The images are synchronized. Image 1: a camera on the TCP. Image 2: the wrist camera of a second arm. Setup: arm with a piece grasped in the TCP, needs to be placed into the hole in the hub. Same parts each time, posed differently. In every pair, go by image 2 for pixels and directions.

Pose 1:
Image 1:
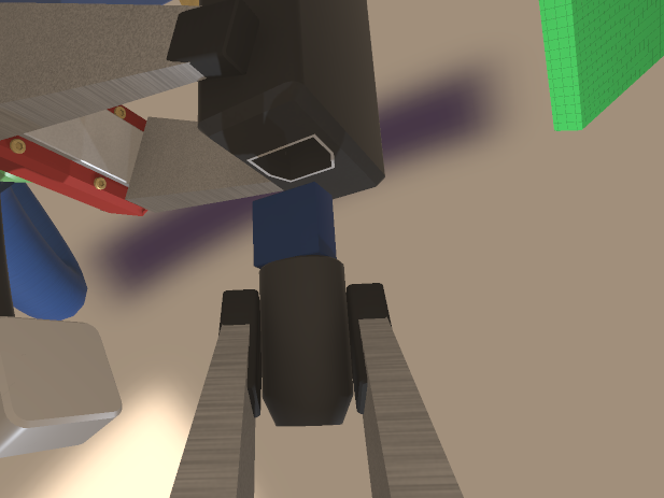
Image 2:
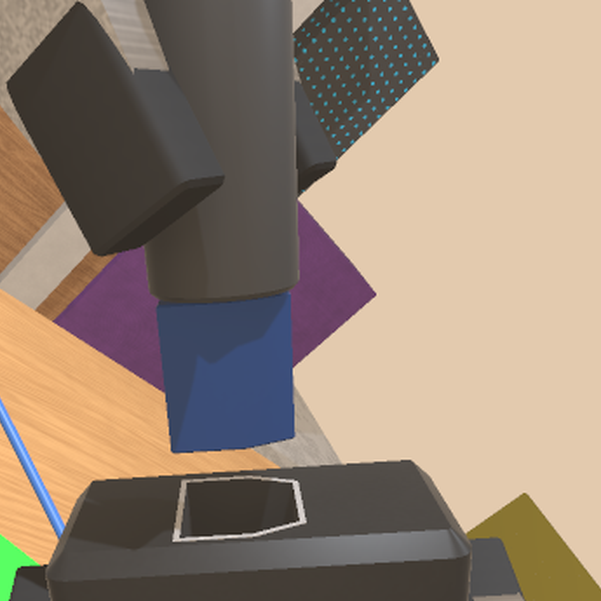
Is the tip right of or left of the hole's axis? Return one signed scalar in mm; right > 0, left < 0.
0.0

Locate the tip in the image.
(233, 426)

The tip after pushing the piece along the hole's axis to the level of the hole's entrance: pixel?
(239, 505)

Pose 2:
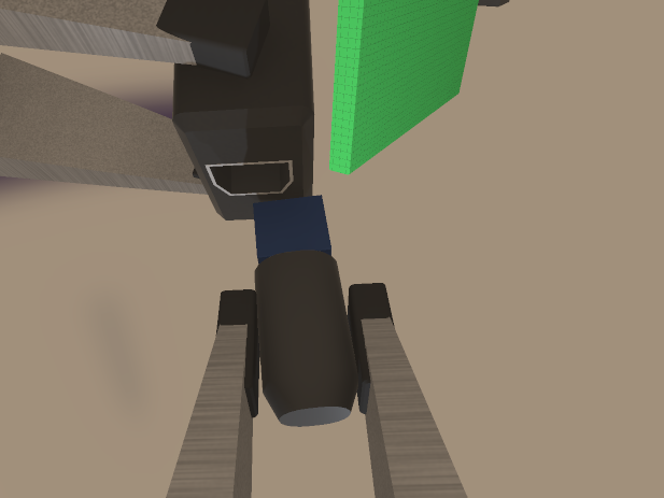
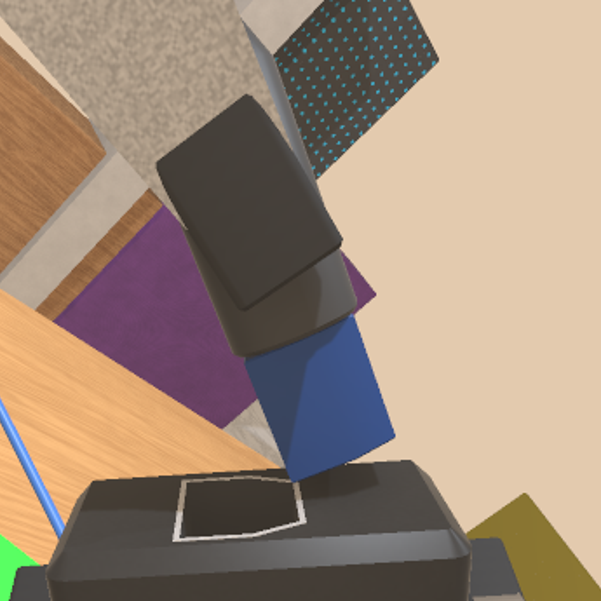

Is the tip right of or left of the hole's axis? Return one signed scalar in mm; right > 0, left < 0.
13.1

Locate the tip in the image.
(338, 446)

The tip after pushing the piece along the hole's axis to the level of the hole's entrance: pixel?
(338, 474)

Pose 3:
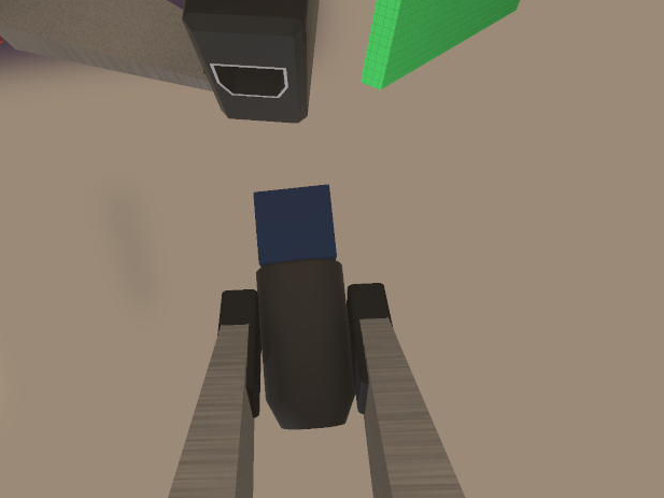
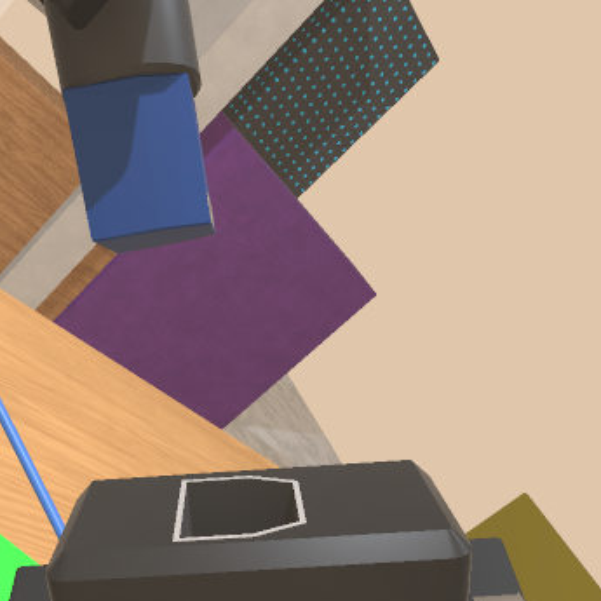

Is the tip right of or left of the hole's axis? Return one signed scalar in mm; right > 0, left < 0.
-7.3

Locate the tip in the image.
(158, 239)

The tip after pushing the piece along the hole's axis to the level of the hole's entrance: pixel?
(182, 468)
